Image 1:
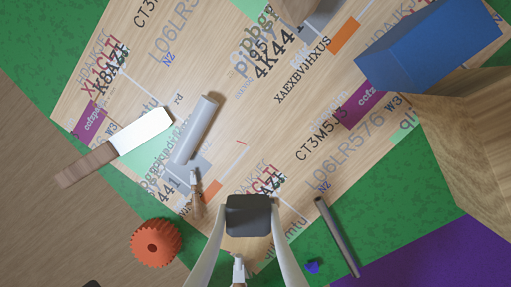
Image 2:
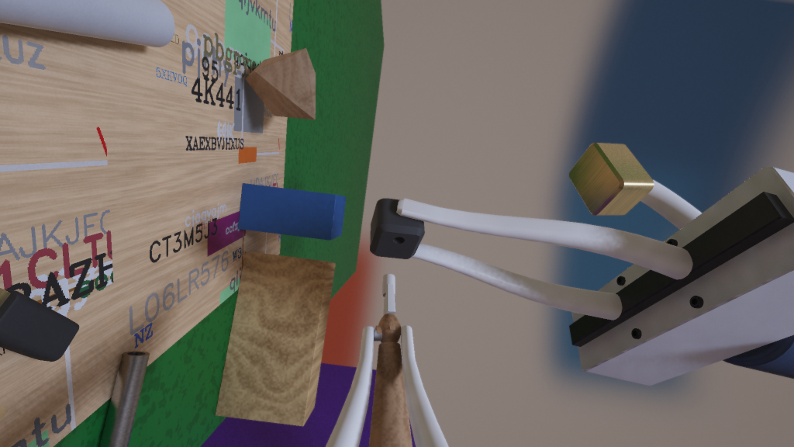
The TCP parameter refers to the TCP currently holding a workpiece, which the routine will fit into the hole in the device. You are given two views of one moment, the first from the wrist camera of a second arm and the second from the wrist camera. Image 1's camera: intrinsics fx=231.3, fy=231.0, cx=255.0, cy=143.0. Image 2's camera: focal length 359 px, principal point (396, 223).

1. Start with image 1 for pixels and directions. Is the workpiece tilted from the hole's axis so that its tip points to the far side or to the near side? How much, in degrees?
0°
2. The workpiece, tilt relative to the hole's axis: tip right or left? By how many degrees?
0°
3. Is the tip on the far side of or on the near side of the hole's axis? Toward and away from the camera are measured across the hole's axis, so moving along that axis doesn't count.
far side
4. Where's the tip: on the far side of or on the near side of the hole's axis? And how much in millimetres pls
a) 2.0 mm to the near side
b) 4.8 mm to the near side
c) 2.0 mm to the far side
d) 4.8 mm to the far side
d
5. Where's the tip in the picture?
(238, 255)
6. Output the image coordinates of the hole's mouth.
(240, 229)
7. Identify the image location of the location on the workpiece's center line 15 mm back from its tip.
(238, 279)
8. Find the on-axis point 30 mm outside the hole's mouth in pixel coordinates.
(240, 280)
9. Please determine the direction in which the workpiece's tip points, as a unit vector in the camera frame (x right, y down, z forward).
[0.00, -0.99, -0.13]
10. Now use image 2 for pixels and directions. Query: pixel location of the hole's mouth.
(399, 240)
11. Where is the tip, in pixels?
(388, 276)
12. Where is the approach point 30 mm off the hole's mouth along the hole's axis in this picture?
(401, 307)
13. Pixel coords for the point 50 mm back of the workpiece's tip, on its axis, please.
(390, 425)
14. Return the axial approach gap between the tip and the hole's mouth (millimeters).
18.2 mm
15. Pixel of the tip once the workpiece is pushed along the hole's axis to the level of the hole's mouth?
(388, 237)
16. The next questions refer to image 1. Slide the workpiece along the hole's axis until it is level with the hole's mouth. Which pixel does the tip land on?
(238, 225)
